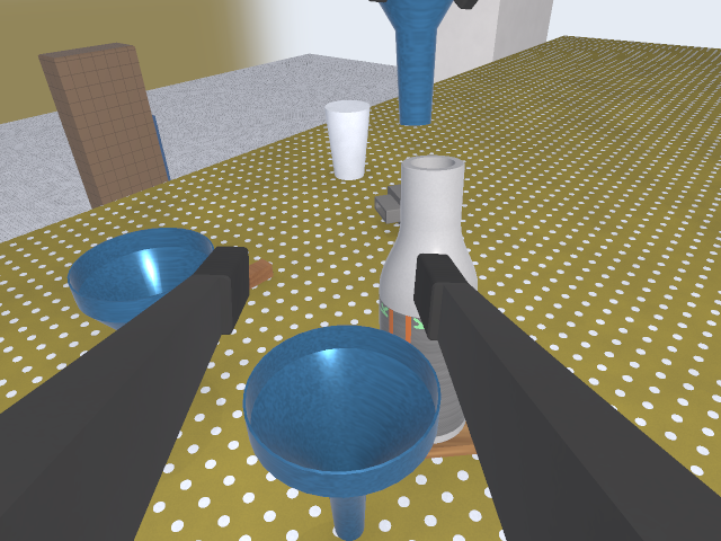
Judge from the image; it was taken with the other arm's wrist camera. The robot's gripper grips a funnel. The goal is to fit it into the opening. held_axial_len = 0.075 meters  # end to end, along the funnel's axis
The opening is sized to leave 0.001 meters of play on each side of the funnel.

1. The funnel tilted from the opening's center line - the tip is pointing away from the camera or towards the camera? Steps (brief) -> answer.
If it were straight, the funnel would be seen about 80° from end-on
It's seen about 83° from end-on
Its rear end leans 83 - 80 = 3° away from the camera, so its tip points towards the camera
Final answer: Towards

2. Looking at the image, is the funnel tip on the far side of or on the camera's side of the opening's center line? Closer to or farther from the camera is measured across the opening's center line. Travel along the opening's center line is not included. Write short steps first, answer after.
Tip at (415, 123), opening at (432, 162)
Gap along the axis ≈ 12.3 mm
Pushed straight in, it lands at (414, 157)
Its miss has a component of 5.1 px away from the camera
Scale that way ≈ 0.69 px/mm
Offset = 5.1 / 0.69 = 7.4 mm
Final answer: Far side
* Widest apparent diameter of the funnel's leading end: 31 px
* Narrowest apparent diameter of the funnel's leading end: 4 px
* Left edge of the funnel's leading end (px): (399, 123)
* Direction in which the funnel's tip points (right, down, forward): [0.04, 0.91, 0.41]
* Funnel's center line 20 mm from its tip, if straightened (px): (416, 63)
